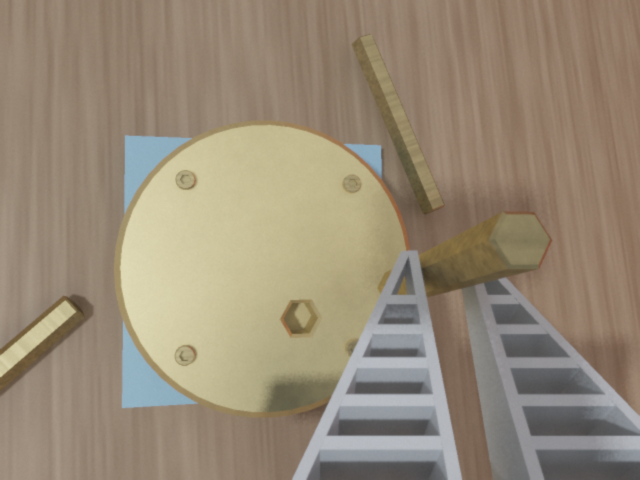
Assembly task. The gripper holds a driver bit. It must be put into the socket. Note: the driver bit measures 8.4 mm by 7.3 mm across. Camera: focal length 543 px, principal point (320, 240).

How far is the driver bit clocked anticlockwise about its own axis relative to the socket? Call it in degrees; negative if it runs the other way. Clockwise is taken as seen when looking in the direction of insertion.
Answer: -1

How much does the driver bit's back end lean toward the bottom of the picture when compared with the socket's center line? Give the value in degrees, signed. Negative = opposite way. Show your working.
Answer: Leading end at (393, 288)
50 mm back along its center line: (481, 254)
If it were straight, that would be at (508, 294)
The difference has a component of 39.9 px toward the top of the picture
At about 6.86 px/mm, that's 39.9 / 6.86 = 5.8 mm
Its back end leans asin(5.8 / 50) = 7° that way, so its leading end points toward the bottom of the picture
So: -7

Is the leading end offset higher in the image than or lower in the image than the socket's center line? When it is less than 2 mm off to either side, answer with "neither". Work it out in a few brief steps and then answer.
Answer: Leading end at (393, 288), socket at (301, 318)
Gap along the axis ≈ 11.2 mm
Pushed straight in, it lands at (379, 287)
Its miss has a component of 30.6 px toward the top of the picture
Scale that way ≈ 3.99 px/mm
Offset = 30.6 / 3.99 = 7.7 mm
So: Higher
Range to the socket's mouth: 13.6 cm
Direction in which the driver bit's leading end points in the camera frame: [-0.12, 0.18, 0.97]
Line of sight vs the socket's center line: 11°
